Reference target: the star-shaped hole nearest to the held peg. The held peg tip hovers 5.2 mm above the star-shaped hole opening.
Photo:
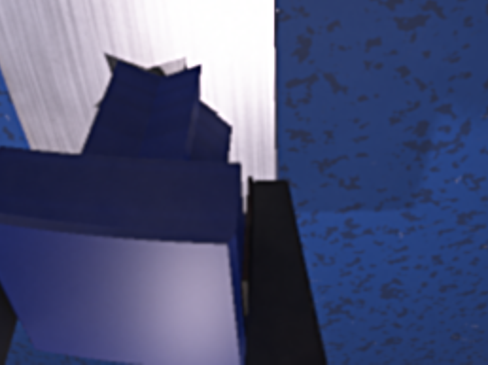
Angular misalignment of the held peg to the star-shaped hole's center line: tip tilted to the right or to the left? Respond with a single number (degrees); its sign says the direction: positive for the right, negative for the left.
2

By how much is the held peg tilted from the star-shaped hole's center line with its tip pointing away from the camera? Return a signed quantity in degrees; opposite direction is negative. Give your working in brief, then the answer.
If it were straight, the held peg would be seen about 48° from end-on
It's seen about 40° from end-on
Its rear end leans 48 - 40 = 8° nearer to the camera, so its tip points further from the camera
=> 8

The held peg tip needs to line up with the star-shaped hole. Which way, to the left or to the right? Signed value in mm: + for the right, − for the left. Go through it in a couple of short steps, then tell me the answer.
Tip at (165, 108), star-shaped hole at (152, 95)
Gap along the axis ≈ 5.2 mm
Pushed straight in, it lands at (169, 89)
Its miss has a component of 15.0 px to the right
Scale that way ≈ 4.87 px/mm
Offset = 15.0 / 4.87 = 3.1 mm
=> -3.1

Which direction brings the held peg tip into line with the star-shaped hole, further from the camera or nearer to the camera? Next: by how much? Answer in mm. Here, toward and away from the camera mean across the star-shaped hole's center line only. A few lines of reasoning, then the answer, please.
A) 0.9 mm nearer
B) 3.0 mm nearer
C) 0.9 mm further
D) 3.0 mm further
Tip at (165, 108), star-shaped hole at (152, 95)
Gap along the axis ≈ 5.2 mm
Pushed straight in, it lands at (169, 89)
Its miss has a component of 9.8 px nearer to the camera
Scale that way ≈ 3.3 px/mm
Offset = 9.8 / 3.3 = 3.0 mm
=> D
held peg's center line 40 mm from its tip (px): (125, 267)
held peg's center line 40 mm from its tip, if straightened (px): (128, 286)
